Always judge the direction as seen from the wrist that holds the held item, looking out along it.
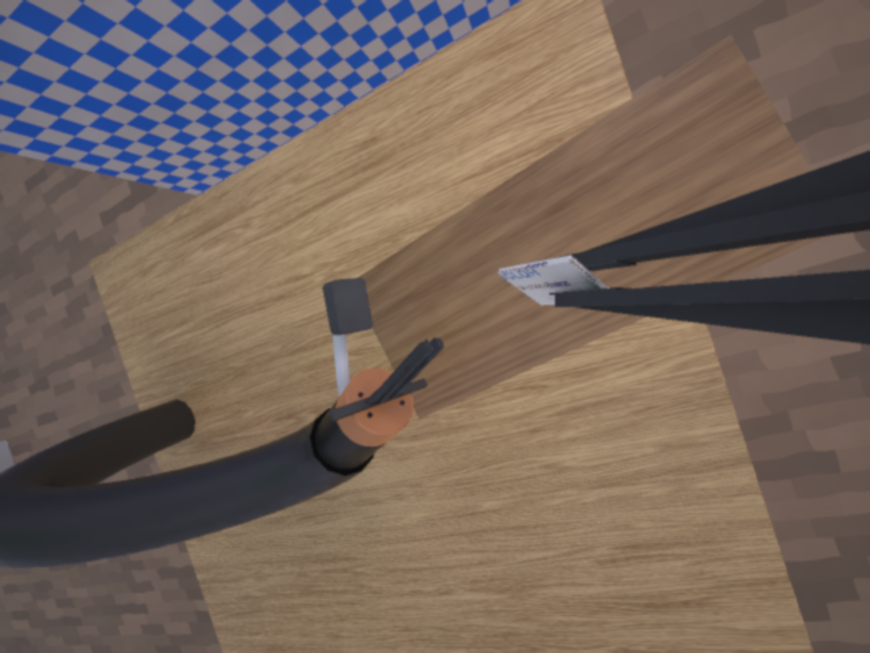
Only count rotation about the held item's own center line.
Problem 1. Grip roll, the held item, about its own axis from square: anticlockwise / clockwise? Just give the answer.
clockwise
